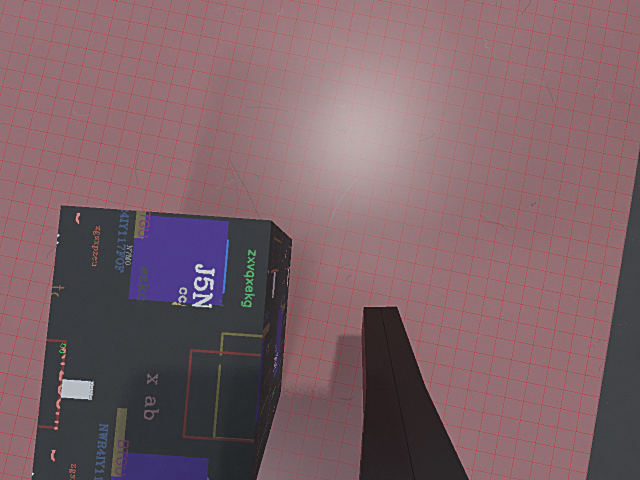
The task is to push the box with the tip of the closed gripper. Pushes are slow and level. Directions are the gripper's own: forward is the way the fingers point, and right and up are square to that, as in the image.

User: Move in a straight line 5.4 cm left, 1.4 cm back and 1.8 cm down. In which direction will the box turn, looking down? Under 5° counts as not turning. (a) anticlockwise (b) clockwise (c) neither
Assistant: b

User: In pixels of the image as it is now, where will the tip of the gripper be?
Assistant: [218, 386]

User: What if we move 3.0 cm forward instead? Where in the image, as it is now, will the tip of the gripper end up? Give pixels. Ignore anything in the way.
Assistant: [369, 264]
